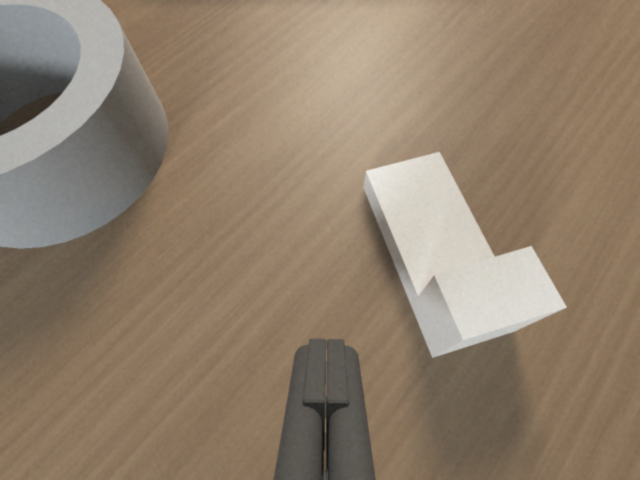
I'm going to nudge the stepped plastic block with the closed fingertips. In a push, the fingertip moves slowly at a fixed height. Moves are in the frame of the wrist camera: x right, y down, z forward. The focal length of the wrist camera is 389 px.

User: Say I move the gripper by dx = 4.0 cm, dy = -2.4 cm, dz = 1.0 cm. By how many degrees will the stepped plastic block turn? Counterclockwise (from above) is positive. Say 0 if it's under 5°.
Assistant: 13

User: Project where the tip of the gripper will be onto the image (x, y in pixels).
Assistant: (448, 291)

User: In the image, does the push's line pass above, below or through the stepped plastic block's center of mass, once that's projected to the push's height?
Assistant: Below it
